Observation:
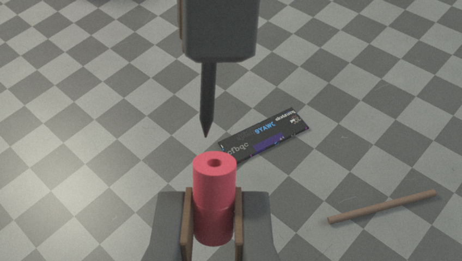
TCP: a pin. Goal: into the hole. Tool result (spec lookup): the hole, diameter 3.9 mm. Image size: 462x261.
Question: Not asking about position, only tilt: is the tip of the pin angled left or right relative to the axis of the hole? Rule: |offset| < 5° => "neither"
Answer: neither
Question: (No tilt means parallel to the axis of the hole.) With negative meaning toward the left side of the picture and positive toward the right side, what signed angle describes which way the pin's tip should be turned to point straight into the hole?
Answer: +2°
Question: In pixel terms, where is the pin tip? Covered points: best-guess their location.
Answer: (205, 137)
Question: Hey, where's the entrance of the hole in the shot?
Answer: (214, 162)
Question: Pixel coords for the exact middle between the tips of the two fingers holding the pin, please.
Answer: (212, 45)
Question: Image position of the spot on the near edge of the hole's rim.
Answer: (214, 167)
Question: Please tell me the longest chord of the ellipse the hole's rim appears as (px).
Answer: 15 px
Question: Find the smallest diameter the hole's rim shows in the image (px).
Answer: 8 px
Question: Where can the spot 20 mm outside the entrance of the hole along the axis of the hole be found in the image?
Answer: (215, 90)
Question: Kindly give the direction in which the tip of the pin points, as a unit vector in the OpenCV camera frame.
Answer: [-0.07, 0.86, 0.50]
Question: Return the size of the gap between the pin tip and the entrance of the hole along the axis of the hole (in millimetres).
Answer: 7.5 mm
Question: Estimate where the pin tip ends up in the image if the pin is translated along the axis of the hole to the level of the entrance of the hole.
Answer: (205, 162)
